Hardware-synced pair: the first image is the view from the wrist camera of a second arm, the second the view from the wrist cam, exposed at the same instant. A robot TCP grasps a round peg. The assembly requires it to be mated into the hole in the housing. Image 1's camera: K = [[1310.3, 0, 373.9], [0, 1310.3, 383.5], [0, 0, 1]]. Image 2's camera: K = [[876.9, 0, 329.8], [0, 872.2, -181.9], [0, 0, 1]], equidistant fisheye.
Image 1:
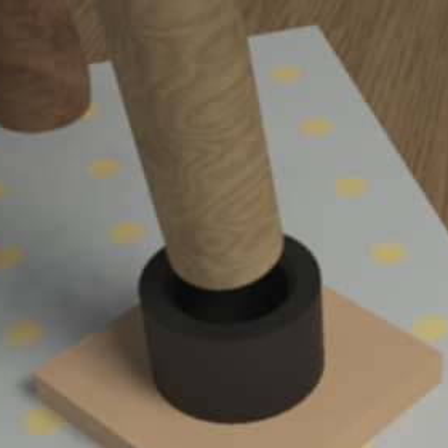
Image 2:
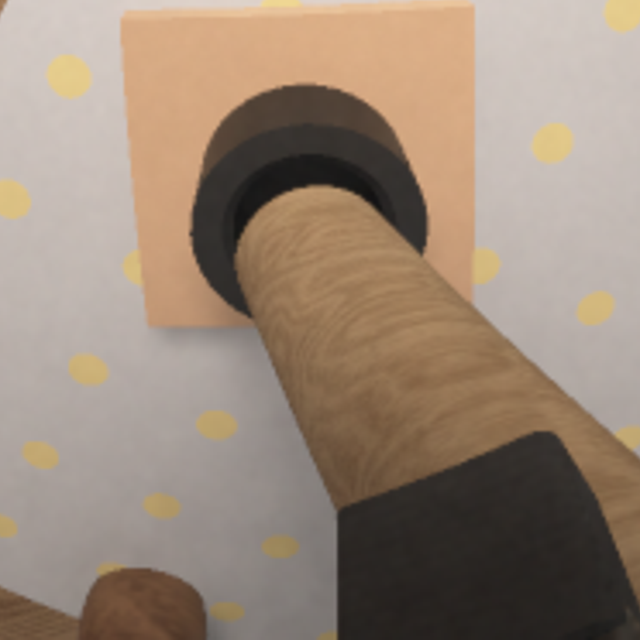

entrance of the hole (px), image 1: (230, 280)
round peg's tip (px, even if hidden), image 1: (226, 249)
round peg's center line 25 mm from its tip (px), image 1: (209, 174)
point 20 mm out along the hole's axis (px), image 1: (222, 212)
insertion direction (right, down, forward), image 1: [0.00, 0.72, 0.70]
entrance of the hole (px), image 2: (309, 233)
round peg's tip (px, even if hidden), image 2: (312, 255)
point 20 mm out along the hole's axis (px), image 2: (315, 283)
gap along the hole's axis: 9.3 mm
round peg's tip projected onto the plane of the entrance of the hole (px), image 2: (309, 233)
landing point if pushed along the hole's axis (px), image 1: (230, 280)
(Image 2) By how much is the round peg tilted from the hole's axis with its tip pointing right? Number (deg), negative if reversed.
-11
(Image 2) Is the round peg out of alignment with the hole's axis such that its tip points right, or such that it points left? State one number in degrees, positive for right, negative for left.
-11
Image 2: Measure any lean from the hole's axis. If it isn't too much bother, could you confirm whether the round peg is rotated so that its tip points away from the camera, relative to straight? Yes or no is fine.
Yes
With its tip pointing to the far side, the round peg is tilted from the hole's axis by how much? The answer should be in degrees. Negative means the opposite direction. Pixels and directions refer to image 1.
+10
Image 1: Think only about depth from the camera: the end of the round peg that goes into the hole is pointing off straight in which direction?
Away from the camera
